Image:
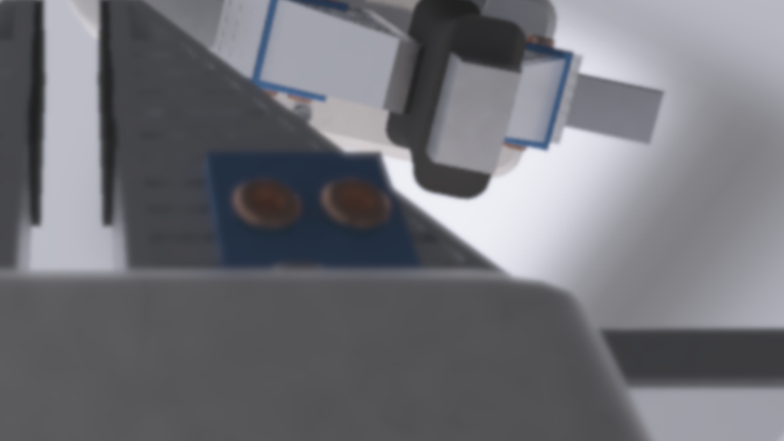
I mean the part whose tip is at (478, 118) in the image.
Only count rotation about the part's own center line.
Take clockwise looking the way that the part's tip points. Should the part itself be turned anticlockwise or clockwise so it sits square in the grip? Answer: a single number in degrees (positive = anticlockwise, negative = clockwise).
2

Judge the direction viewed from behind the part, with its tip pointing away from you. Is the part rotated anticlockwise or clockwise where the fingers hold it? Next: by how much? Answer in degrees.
2° clockwise

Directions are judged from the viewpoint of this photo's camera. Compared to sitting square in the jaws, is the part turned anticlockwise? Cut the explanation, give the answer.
Yes
